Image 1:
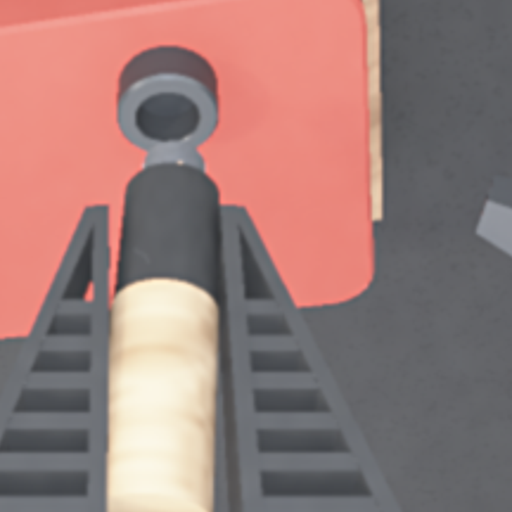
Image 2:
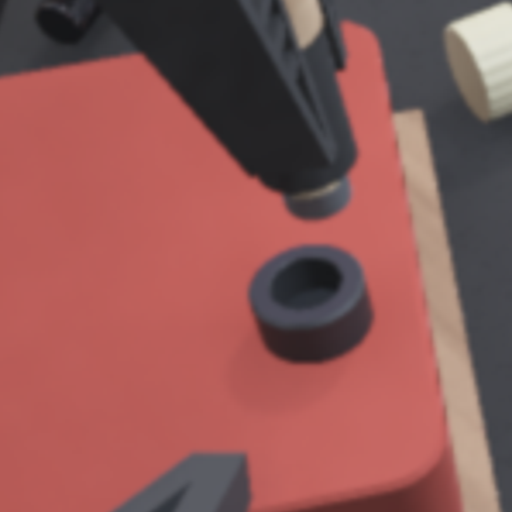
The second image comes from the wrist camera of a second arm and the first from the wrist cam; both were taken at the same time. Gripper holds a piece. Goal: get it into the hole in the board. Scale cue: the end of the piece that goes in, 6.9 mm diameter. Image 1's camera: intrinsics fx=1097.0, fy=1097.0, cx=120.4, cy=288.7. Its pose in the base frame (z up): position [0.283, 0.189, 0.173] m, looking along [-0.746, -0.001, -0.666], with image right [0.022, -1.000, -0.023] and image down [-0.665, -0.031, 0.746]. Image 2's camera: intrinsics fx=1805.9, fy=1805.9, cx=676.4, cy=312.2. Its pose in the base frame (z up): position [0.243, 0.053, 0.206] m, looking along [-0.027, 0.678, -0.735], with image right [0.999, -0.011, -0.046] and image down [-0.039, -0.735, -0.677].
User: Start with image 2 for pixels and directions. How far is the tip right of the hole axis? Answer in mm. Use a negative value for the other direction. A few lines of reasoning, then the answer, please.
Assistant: Tip at (319, 200), hole at (305, 282)
Gap along the axis ≈ 12.2 mm
Pushed straight in, it lands at (341, 284)
Its miss has a component of 34.5 px right
Scale that way ≈ 9.74 px/mm
Offset = 34.5 / 9.74 = 3.5 mm
Answer: 3.5

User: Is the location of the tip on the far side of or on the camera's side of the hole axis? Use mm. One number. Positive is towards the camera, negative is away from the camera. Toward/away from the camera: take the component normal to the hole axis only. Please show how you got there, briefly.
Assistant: Image 2: tip at (319, 200), hole at (305, 282)
Image 1: tip at (174, 163), hole at (167, 118)
Let g be the gap along the axis, d the offset away from image 2's camera, and s the offset to the right in image 2
s ≈ 3.5 mm
In image 2 it looks 7.5 mm out along the axis: 0.71 g + 0.7 d - 0.01 s = 7.5
In image 1 it looks 0.7 mm across the axis (right is positive): -0.97 d - 0.25 s = 0.7
Solving: g = 12.2 mm, d = -1.6 mm
Answer: 1.6
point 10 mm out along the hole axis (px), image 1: (168, 175)
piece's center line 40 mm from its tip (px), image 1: (152, 493)
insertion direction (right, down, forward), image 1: [0.02, -0.75, 0.67]
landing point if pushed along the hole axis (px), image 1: (173, 92)
